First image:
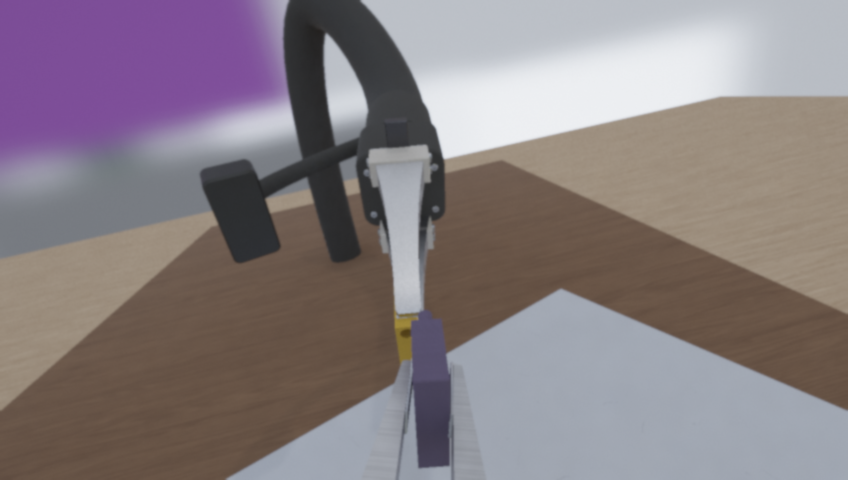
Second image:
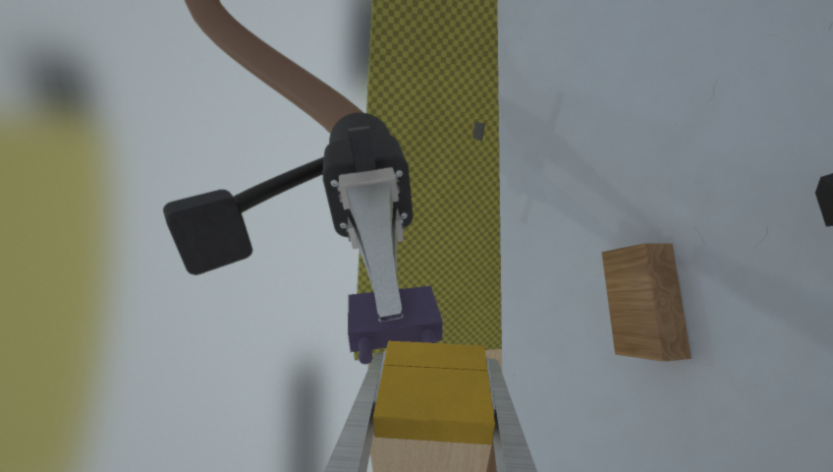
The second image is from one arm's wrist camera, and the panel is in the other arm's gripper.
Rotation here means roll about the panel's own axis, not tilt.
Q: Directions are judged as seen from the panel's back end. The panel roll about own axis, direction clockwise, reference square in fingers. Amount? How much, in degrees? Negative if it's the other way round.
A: -4.0
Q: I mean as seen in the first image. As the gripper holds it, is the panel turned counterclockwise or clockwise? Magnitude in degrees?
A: Counterclockwise, 4.0°
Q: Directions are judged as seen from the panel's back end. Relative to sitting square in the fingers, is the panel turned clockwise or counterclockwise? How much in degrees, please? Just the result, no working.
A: Counterclockwise, 4.0°
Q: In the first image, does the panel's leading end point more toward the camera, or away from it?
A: Away
